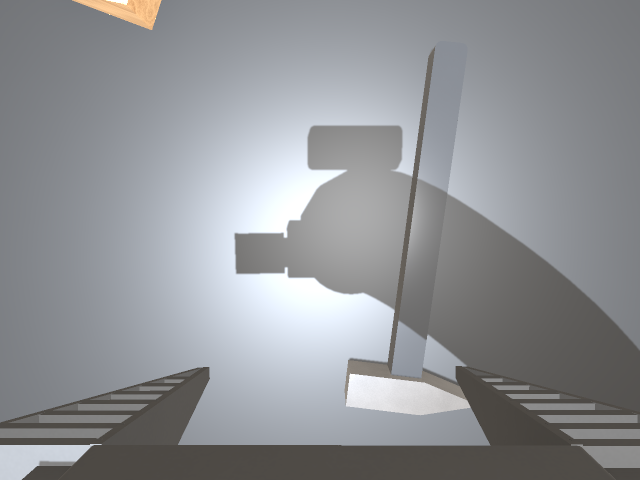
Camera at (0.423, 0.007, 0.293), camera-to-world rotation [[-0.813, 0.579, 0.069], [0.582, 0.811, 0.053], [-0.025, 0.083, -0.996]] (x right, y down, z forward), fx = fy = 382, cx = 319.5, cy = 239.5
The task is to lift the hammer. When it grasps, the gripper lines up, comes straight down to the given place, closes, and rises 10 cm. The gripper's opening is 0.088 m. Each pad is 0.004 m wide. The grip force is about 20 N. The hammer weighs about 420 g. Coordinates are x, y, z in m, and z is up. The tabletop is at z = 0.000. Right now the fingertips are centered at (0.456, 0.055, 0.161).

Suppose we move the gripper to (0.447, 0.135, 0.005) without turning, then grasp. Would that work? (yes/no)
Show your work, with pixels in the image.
Open fingertips: (343, 361) and (458, 360)
Their height above the table: 0.005 m
Way in: clear.
The fingers overlap it by 0.019 m from their tips.
Width at the pads: 0.053 m
Once gripped, the pads press on it about 5° from head-on.
Weight: about 420 g
Center of mass: (401, 364), 0.016 m horizontally from the middle of where it's gripped
The pads can hold that.
Answer: yes

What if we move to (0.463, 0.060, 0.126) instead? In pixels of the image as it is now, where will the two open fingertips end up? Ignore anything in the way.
(229, 355) and (424, 354)

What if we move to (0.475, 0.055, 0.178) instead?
(146, 428) and (423, 428)

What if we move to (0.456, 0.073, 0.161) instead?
(239, 412) and (484, 412)

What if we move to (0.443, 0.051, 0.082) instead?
(267, 293) and (424, 292)
